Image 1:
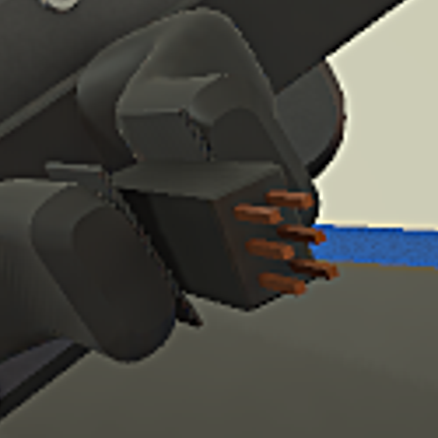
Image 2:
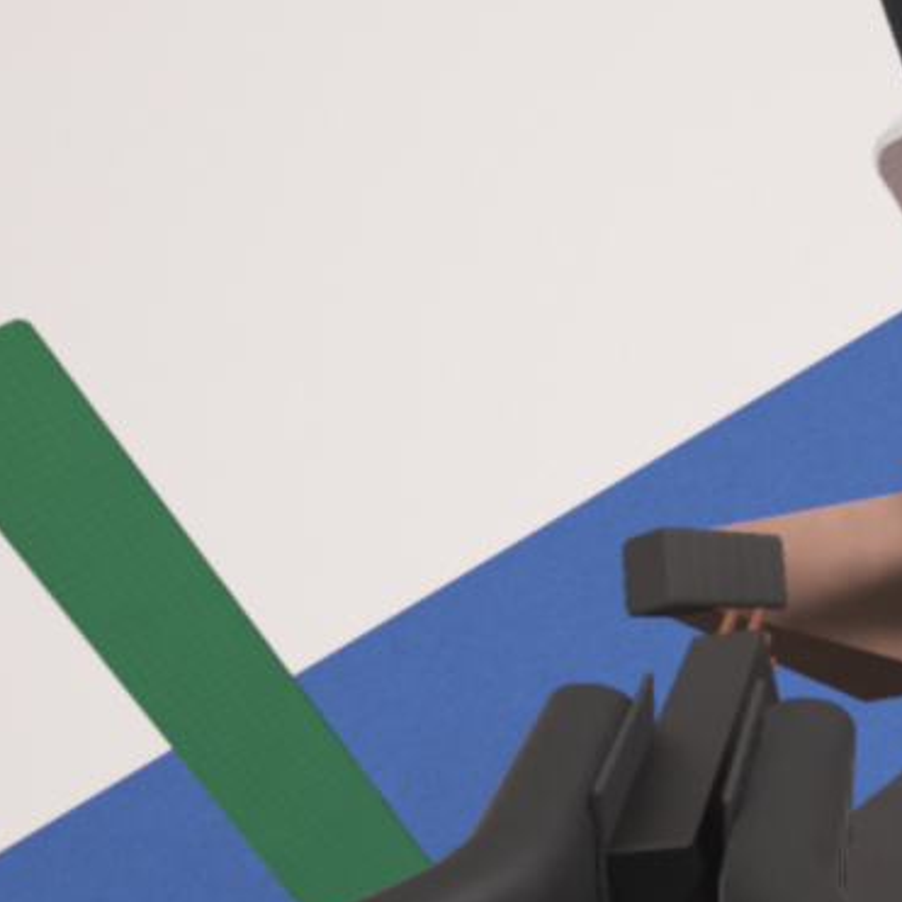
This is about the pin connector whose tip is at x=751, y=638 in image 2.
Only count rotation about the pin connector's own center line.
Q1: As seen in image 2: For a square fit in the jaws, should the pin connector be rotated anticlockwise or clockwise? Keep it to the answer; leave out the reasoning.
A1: Clockwise
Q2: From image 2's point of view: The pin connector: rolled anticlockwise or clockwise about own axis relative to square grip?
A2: Anticlockwise
